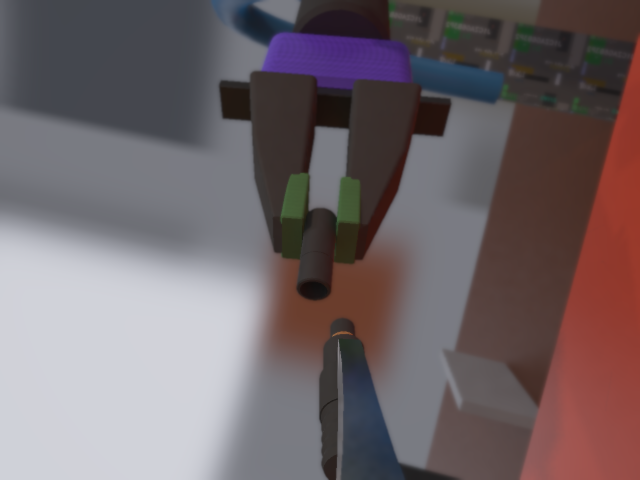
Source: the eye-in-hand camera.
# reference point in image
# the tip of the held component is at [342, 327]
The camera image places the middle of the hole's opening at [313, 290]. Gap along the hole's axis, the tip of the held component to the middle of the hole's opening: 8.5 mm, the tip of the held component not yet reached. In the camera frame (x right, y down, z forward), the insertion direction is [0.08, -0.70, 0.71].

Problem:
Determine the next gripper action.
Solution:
Swing the held component's back end 4° left and 15° away from the camera, pivoting on its leading end. Shift the held component 10 mm left and 6 mm towards the camera. Then push it straight in.

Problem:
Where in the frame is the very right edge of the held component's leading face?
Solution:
[354, 327]

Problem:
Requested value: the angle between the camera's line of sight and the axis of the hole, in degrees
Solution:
51

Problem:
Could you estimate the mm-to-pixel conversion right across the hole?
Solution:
3.2

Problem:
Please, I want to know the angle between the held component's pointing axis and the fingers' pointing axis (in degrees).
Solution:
0

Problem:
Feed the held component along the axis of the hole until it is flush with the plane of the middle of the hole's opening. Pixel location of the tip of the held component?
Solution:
[343, 304]
